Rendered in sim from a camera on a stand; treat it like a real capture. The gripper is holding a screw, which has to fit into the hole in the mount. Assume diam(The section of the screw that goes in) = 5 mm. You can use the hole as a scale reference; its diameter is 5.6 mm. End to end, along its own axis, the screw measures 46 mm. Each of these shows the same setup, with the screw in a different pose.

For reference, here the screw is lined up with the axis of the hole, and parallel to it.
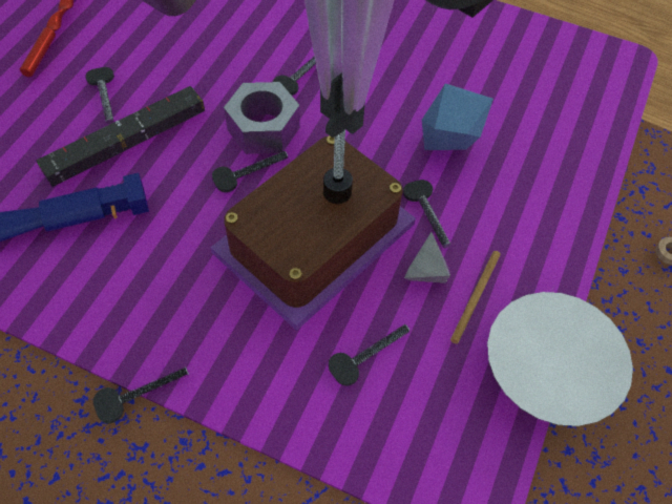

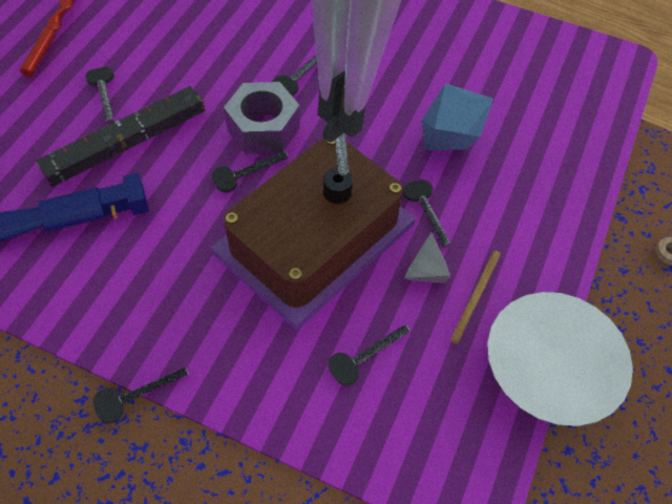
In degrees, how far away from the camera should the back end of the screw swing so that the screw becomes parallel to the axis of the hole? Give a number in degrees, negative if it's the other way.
+8
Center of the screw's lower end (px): [343, 170]
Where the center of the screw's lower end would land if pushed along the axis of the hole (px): [342, 185]
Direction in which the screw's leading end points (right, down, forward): [0.06, 0.40, 0.91]

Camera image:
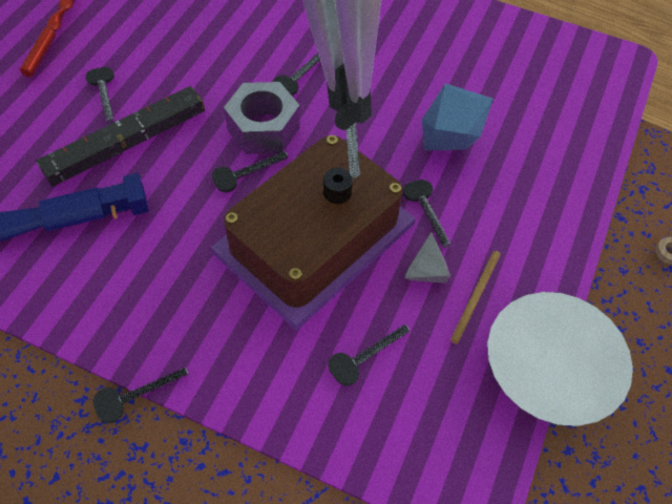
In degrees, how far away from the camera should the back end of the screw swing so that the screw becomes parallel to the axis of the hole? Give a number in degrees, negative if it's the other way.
-6
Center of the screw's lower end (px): [354, 173]
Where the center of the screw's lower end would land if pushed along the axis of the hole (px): [354, 177]
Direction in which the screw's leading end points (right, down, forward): [0.08, 0.61, 0.79]

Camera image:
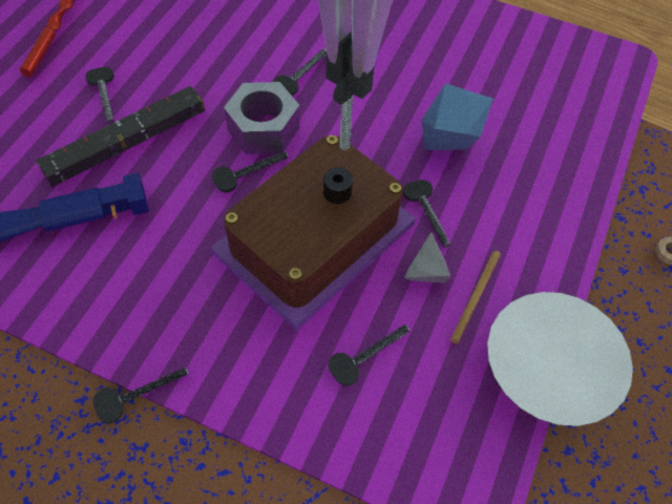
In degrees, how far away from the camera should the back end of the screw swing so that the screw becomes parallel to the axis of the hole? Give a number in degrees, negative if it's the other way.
0
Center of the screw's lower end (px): [344, 146]
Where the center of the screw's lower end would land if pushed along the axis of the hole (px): [343, 173]
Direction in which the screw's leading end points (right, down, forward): [-0.02, 0.52, 0.85]

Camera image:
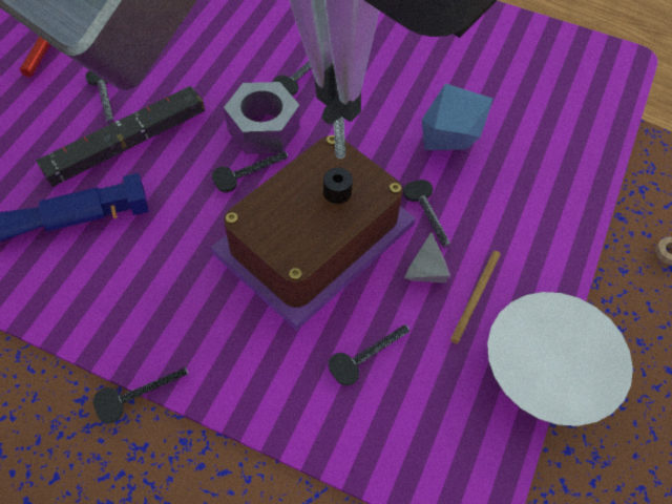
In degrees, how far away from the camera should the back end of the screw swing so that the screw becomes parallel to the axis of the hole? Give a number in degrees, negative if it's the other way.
+9
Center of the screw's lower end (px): [340, 154]
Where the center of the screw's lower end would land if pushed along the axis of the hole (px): [339, 176]
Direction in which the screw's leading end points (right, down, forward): [0.03, 0.39, 0.92]
